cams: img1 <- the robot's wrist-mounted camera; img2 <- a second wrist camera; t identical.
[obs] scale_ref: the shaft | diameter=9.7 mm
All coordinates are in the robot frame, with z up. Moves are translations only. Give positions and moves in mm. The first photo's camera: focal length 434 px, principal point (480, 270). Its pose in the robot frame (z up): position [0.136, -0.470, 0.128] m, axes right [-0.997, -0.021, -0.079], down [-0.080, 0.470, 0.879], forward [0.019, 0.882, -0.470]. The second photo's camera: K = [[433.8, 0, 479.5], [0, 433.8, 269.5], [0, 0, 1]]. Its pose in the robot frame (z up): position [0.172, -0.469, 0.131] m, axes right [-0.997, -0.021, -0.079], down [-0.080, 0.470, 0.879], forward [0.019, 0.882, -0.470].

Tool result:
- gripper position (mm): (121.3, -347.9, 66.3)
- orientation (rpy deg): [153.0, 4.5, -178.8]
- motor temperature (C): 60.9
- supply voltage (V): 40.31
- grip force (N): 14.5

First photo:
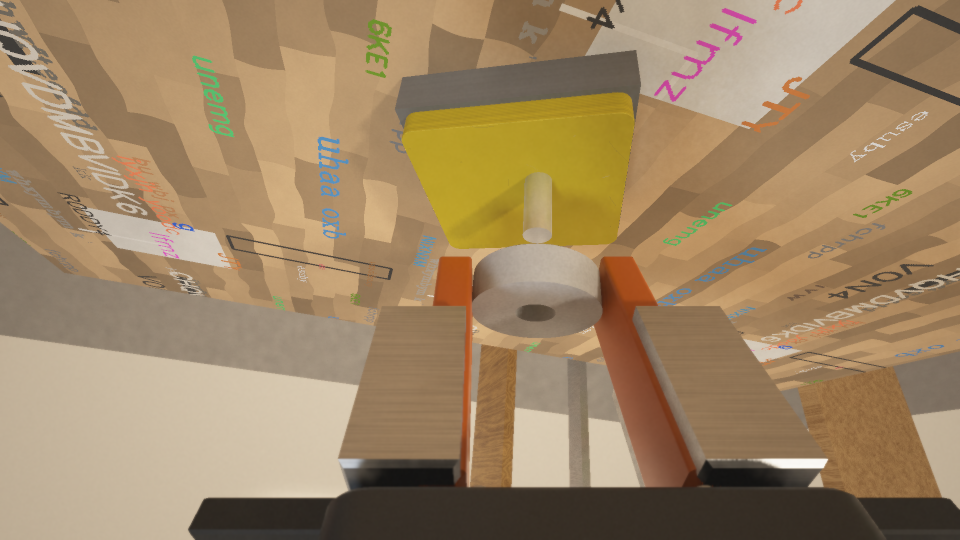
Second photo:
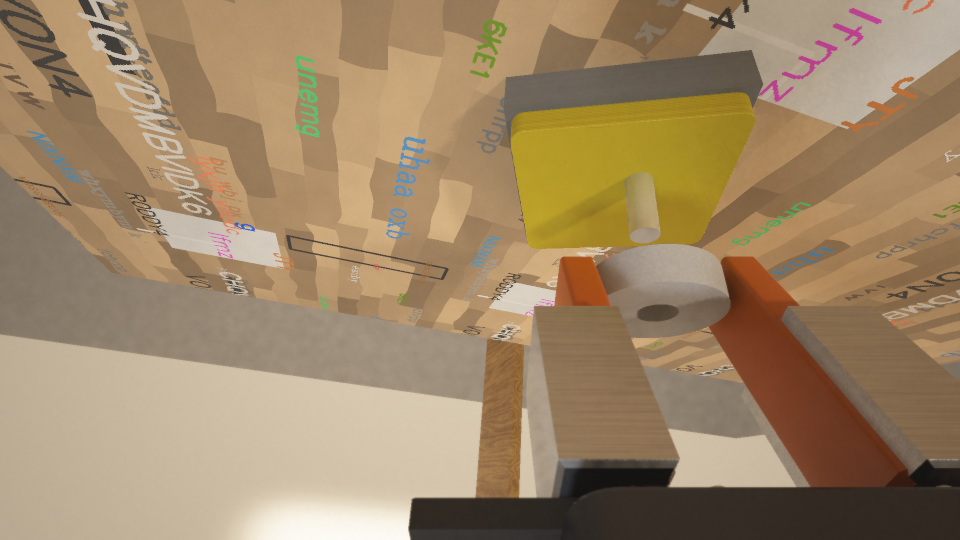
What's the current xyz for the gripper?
(121.3, -347.9, 66.3)

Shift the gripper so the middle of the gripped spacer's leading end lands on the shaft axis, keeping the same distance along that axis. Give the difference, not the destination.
(-0.6, 2.7, 0.0)

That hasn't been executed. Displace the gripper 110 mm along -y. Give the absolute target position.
(121.3, -457.9, 66.3)
